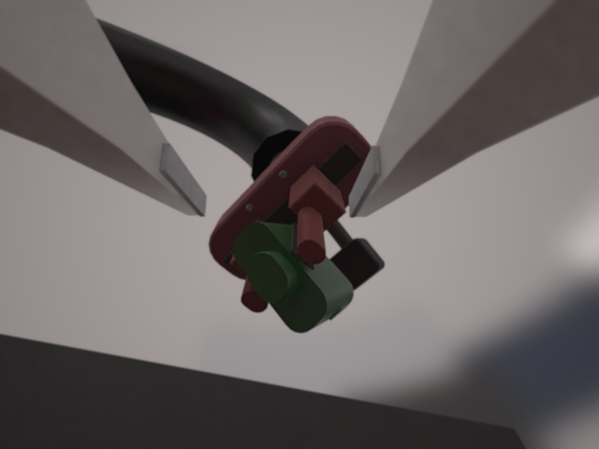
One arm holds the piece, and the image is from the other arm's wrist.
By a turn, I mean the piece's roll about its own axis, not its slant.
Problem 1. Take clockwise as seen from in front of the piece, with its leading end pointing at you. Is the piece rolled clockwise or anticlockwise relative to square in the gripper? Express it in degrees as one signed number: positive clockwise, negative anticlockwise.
-6
